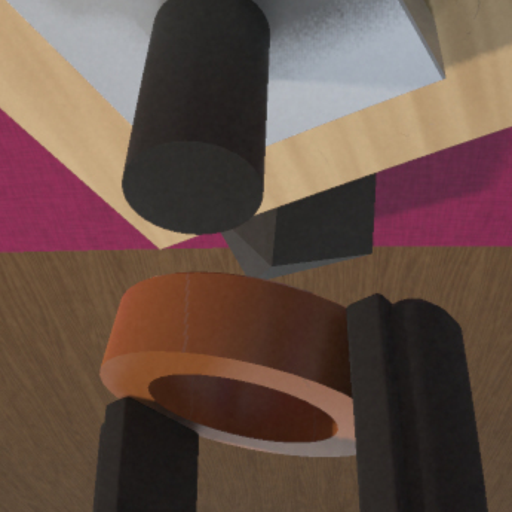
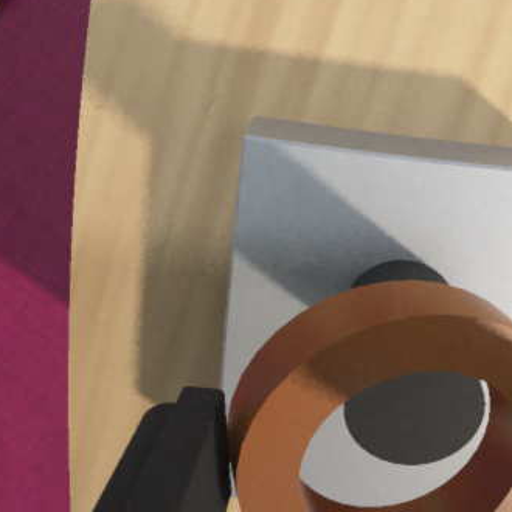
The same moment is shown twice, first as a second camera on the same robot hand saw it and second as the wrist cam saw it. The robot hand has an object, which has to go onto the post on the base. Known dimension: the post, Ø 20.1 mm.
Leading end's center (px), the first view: (258, 340)
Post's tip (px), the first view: (192, 191)
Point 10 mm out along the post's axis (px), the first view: (185, 248)
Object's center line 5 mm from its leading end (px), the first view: (250, 375)
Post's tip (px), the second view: (414, 409)
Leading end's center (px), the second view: (389, 424)
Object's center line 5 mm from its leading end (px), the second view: (402, 446)
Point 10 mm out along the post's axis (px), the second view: (420, 446)
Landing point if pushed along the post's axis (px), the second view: (382, 347)
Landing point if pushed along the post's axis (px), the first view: (263, 216)
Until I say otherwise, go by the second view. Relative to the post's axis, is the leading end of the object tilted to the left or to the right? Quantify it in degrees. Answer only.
Left, 13.1°
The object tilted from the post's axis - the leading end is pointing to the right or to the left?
Left
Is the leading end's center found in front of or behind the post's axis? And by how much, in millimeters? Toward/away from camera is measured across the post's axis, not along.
In front, 10.9 mm
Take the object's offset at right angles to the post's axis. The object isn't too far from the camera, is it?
No, it isn't.
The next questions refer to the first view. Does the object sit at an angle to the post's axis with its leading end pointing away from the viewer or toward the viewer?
Toward
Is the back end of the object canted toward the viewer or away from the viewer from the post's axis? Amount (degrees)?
Away, 9.2°
